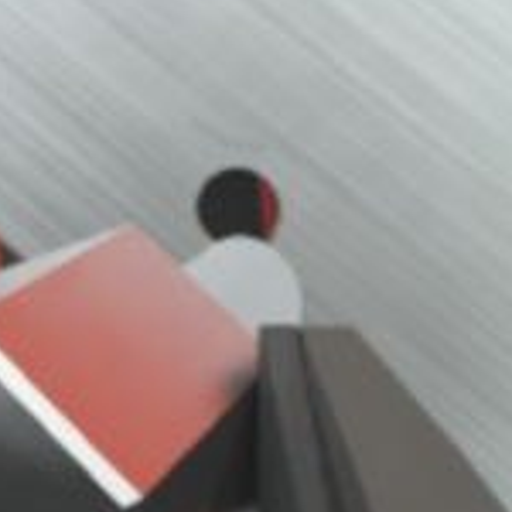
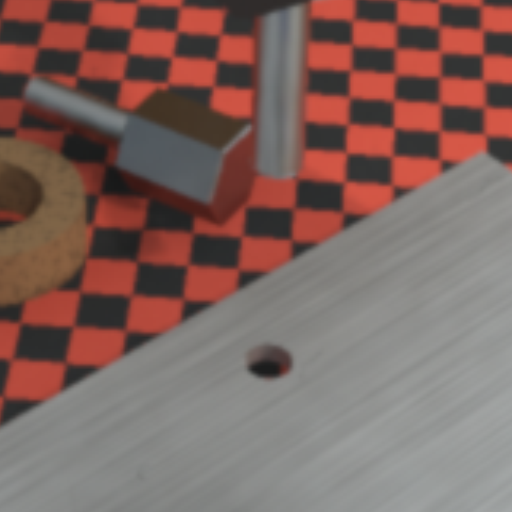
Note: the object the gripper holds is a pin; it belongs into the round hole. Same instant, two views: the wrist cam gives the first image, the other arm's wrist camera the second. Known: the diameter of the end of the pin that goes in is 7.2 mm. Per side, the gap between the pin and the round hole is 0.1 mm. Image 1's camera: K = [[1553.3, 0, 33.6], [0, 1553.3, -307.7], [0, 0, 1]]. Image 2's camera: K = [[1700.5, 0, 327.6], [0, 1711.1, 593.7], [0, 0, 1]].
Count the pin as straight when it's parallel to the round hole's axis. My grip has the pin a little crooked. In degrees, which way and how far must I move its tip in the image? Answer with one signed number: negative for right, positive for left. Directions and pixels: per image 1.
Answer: 18°

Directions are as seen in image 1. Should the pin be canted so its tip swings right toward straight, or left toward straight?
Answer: Left

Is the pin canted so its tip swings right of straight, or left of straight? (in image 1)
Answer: Right

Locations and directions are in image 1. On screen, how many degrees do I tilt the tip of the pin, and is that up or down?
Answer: 3°, down
